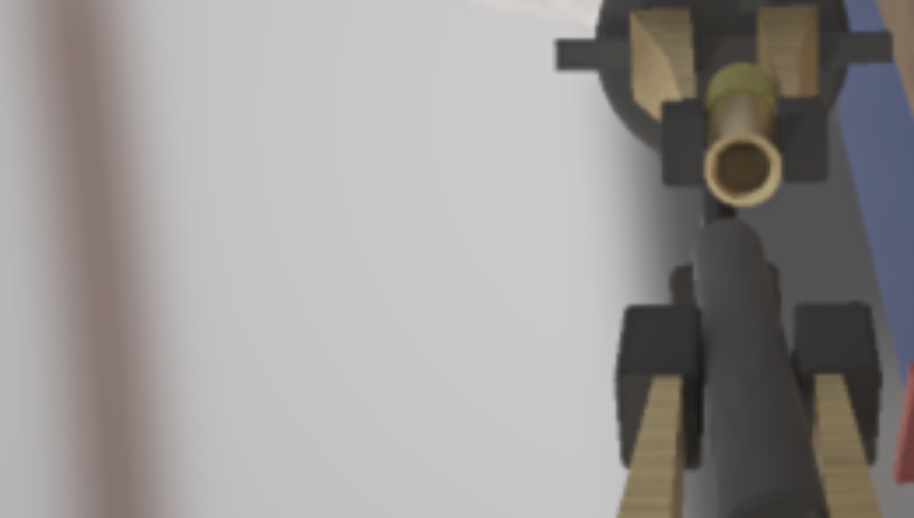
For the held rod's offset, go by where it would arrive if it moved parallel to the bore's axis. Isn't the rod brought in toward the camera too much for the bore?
Yes
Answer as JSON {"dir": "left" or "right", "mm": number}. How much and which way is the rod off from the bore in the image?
{"dir": "left", "mm": 3}
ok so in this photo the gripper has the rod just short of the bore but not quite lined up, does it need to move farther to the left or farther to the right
farther to the right
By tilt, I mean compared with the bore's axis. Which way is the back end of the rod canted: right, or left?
It's canted right.
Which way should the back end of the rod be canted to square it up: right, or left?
It should be canted left.
